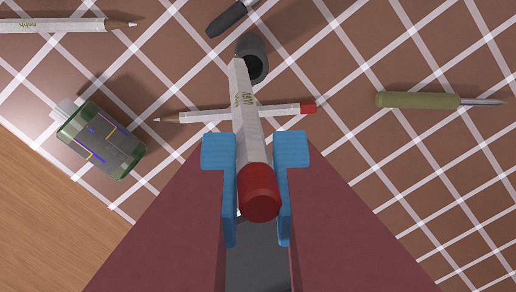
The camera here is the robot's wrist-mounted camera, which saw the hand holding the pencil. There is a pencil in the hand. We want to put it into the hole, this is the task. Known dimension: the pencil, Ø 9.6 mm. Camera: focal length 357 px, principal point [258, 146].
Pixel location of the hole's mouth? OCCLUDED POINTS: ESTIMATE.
[250, 67]

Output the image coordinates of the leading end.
[235, 55]

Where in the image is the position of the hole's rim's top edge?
[250, 54]

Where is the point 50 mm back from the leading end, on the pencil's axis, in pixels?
[240, 86]

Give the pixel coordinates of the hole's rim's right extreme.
[263, 67]

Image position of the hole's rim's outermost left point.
[237, 67]

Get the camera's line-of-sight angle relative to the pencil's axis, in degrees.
14.7°

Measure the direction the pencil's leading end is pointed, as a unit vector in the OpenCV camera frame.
[-0.10, -0.48, 0.87]

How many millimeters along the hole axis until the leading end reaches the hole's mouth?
Hard to tell from nearly end-on: about 2 to 25 mm. A side view would help.

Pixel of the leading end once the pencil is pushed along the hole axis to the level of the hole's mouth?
[236, 47]

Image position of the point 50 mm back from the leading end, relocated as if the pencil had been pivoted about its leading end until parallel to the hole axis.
[230, 82]

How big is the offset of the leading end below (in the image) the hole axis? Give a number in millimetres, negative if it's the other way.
-12.0

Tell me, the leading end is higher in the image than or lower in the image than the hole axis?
Higher

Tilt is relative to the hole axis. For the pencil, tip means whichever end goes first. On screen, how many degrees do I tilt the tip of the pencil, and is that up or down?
2.1°, down

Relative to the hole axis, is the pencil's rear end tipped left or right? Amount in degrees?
Right, 4.5°
